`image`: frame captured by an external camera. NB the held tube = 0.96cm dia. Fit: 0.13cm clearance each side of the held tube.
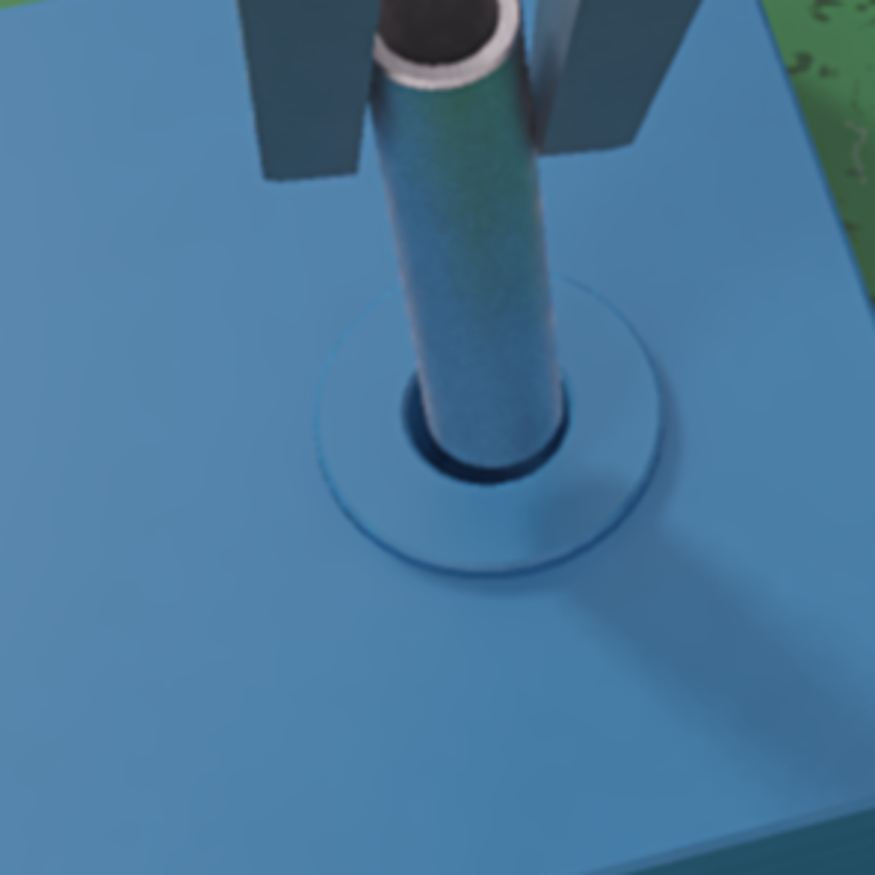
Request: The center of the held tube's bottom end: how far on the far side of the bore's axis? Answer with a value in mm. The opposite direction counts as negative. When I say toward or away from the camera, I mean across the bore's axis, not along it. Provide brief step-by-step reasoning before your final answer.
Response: Tip at (494, 406), bore at (488, 409)
Gap along the axis ≈ 7.3 mm
Pushed straight in, it lands at (498, 453)
Its miss has a component of 44.7 px towards the camera
Scale that way ≈ 12.0 px/mm
Offset = 44.7 / 12.0 = 3.7 mm
Answer: -3.7

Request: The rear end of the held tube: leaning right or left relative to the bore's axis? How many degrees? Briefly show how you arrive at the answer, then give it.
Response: Tip at (494, 406)
30 mm back along its center line: (460, 173)
If it were straight, that would be at (475, 176)
The difference has a component of 14.1 px left
At about 16.25 px/mm, that's 14.1 / 16.25 = 0.9 mm
Its rear end leans asin(0.9 / 30) = 2° that way, so its tip points right
Answer: 2° left

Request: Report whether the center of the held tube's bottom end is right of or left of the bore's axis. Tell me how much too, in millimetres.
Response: 0.4 mm right

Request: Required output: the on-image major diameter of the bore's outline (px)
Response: 165

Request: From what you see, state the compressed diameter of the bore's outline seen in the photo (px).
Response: 144

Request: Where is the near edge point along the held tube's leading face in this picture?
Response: (499, 466)

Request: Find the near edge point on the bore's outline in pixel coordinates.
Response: (495, 482)

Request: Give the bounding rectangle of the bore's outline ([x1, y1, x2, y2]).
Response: [406, 339, 570, 482]

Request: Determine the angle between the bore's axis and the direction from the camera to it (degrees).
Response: 28

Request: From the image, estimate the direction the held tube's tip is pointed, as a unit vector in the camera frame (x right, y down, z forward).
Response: [0.00, 0.47, 0.88]
